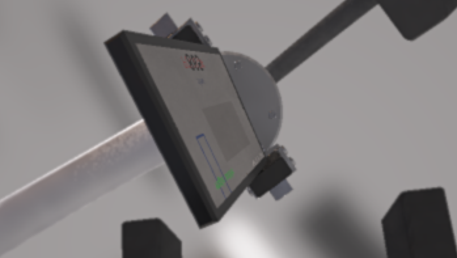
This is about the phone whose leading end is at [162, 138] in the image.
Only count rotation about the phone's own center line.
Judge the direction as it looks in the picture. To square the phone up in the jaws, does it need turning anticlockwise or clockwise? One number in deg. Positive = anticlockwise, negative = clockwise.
11
